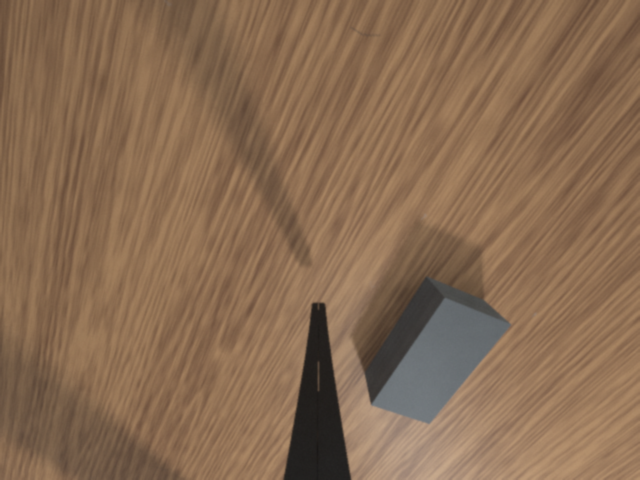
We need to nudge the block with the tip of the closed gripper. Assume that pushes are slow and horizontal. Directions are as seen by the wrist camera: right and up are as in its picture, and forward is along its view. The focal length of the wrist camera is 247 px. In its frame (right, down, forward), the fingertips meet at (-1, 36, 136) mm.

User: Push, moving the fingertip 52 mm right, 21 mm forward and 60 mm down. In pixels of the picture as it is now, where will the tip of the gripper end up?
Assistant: (400, 391)

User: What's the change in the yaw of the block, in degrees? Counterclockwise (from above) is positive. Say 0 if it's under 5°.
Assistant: 26
